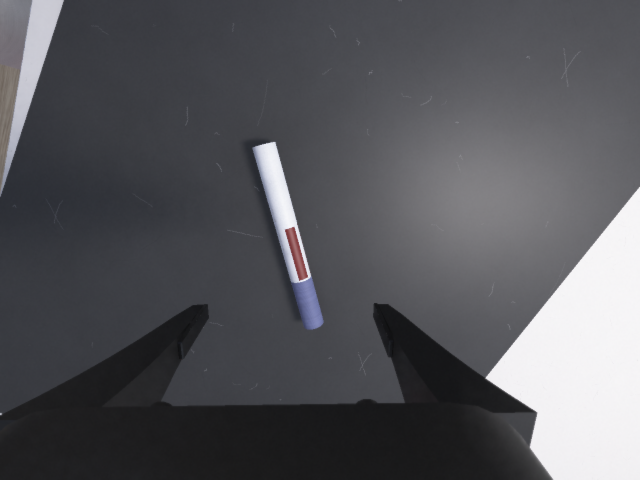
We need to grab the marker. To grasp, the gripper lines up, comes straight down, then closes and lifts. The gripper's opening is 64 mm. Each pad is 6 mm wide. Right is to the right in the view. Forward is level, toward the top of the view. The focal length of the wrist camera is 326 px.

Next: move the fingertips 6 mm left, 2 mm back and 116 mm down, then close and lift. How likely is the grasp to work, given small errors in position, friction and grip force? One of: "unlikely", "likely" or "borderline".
borderline
